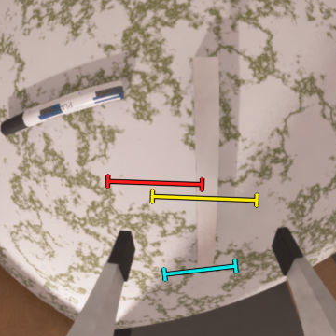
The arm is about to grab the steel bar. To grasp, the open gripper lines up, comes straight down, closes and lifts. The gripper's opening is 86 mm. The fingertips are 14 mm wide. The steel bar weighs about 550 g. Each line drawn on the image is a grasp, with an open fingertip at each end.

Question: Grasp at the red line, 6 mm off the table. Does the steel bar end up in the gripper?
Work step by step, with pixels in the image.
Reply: Open fingertips: (107, 181) and (201, 184)
Way in: a finger hits the steel bar at (211, 183).
Answer: No
